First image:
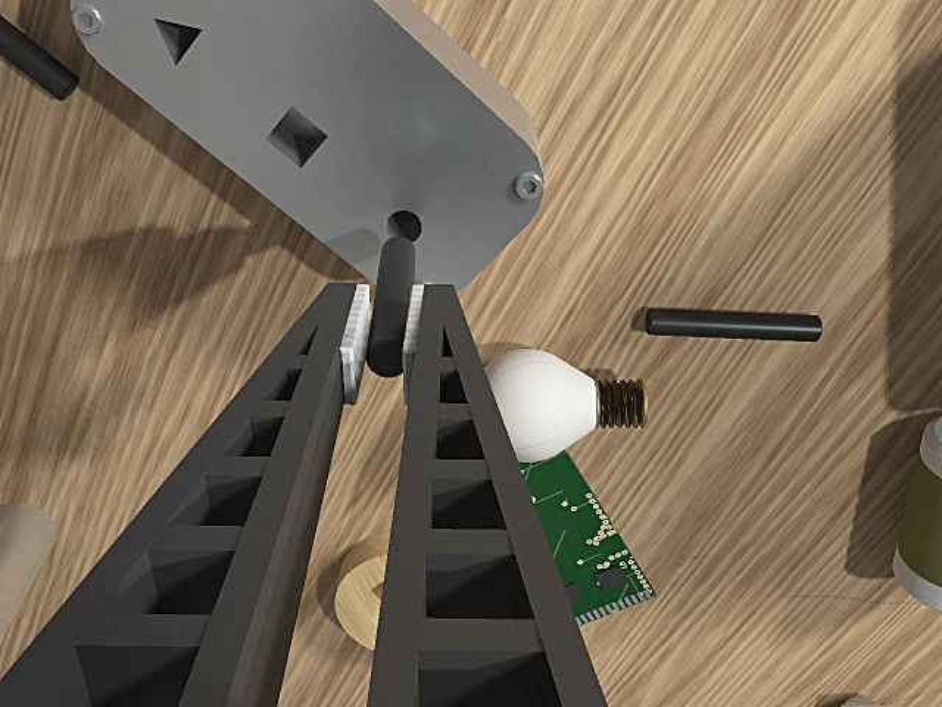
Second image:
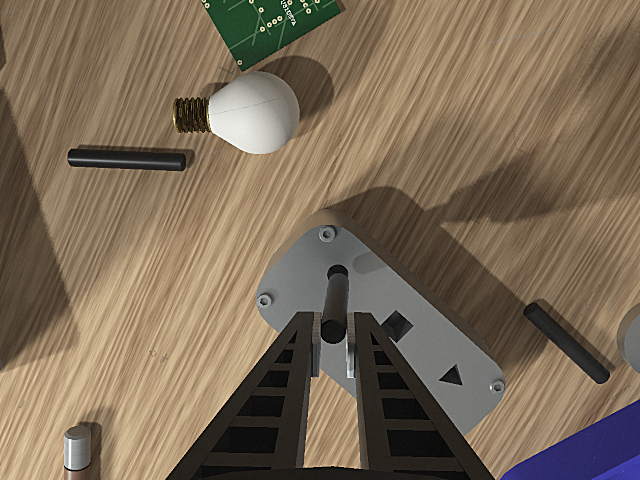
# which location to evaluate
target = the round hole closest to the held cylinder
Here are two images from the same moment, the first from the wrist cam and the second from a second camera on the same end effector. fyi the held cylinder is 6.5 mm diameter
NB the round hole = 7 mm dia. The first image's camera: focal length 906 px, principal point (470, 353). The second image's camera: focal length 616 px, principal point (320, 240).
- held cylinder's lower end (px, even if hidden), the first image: (398, 251)
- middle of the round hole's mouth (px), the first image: (404, 227)
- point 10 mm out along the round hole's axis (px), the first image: (400, 247)
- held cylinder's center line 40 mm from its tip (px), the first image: (388, 357)
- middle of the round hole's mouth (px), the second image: (337, 274)
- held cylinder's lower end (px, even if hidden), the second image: (338, 282)
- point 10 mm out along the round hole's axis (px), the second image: (337, 283)
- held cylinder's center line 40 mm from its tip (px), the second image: (332, 331)
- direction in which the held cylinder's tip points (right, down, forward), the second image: [0.07, -0.23, 0.97]
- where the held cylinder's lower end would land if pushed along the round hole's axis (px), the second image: (338, 273)
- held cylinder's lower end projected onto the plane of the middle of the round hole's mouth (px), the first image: (402, 230)
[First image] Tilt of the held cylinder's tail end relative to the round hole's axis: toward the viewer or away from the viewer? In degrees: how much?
toward, 0.9°
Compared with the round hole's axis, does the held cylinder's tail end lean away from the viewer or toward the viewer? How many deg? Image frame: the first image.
toward, 0.9°
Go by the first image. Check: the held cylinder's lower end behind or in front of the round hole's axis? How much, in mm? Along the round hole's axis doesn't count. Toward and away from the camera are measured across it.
behind, 1 mm
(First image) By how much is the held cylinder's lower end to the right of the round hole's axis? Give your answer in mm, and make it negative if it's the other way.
0
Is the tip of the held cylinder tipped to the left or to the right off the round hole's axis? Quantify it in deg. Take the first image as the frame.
left, 2.1°
